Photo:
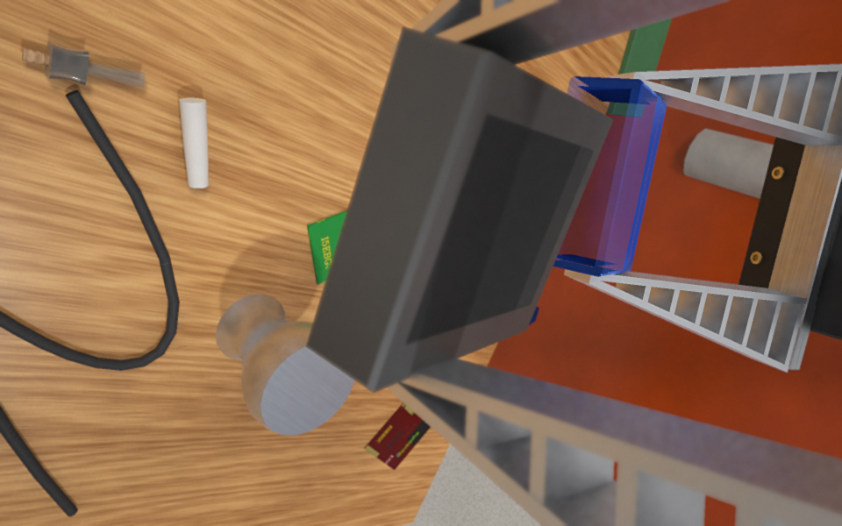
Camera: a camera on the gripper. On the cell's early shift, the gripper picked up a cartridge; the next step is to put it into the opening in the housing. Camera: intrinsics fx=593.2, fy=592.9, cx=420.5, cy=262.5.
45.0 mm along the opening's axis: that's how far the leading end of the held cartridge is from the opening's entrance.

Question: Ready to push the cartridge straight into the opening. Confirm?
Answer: Not yet. Swing the cartridge's rear end 2 degrees to the far side, pivoting on its leading end. Roll it 12 degrees counterclockwise, as seen from its rear end. Move the cartridge 12 mm toward the top of the picture and 8 mm to the far side. Then guide it straight in.
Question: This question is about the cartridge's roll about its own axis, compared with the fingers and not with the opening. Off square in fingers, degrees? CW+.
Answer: +22°
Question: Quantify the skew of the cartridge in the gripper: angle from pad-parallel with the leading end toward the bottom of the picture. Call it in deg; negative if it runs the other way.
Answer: -3
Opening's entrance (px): [585, 175]
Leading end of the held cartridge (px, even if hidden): [540, 218]
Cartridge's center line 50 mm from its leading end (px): [412, 217]
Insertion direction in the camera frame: [0.56, -0.03, 0.83]
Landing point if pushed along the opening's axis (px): [604, 223]
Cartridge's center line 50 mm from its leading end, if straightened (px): [403, 206]
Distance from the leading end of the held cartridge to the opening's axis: 15 mm
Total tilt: 2 degrees
